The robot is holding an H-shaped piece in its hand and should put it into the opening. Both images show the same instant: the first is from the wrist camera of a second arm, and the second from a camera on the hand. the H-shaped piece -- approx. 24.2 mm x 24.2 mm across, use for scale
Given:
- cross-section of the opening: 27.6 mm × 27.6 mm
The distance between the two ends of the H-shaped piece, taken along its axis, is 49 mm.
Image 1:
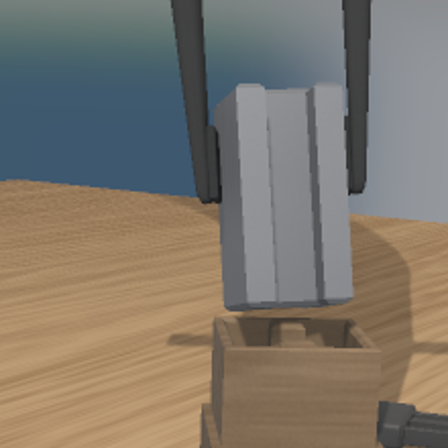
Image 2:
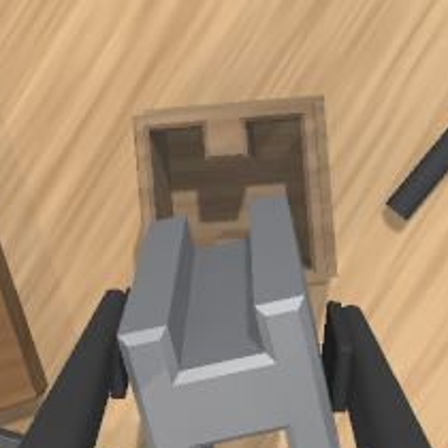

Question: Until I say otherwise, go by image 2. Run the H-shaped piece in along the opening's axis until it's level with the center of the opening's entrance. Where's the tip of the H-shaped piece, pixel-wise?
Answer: (235, 266)

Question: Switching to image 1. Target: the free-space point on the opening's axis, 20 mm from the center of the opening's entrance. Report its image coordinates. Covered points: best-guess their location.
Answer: (297, 242)

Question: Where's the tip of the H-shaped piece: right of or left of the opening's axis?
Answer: left

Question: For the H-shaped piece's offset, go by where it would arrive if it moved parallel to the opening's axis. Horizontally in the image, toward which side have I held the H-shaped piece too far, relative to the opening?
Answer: The left.

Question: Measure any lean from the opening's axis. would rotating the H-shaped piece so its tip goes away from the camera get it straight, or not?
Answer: yes

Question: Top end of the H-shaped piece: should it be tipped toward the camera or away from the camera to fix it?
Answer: toward

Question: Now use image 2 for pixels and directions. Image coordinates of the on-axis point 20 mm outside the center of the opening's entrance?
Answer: (217, 207)

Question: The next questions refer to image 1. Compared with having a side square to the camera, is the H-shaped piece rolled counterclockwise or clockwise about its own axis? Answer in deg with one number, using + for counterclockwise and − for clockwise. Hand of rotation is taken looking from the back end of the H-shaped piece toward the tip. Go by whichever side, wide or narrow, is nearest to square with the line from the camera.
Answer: 15

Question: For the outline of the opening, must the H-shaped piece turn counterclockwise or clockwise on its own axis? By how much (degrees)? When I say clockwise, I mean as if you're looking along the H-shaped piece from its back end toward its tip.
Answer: clockwise, 8 degrees

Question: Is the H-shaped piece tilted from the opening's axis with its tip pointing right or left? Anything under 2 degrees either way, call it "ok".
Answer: right

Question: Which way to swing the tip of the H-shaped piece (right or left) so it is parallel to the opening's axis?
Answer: left

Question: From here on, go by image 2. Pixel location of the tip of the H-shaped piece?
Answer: (233, 269)

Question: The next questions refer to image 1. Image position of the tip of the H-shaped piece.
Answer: (286, 307)

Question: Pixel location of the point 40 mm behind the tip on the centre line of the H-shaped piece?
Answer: (277, 133)

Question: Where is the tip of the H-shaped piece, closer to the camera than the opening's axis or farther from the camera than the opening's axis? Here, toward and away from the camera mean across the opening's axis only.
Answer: farther

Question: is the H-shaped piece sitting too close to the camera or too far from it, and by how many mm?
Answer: too far from the camera, 12.0 mm

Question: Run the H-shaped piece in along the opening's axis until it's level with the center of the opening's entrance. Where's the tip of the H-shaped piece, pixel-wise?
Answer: (286, 321)

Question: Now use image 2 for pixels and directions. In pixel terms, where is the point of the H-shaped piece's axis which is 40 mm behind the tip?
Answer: (232, 372)

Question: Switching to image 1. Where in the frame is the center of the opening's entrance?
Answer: (293, 332)

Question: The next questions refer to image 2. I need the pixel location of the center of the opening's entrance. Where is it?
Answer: (229, 199)

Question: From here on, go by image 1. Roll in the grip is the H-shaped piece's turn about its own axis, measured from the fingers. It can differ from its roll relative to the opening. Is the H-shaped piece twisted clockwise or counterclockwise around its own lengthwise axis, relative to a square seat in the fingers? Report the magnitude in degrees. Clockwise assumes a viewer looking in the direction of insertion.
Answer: counterclockwise, 17 degrees

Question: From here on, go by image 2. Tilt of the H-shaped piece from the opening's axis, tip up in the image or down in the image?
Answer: up

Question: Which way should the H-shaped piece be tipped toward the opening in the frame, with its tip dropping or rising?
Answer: dropping
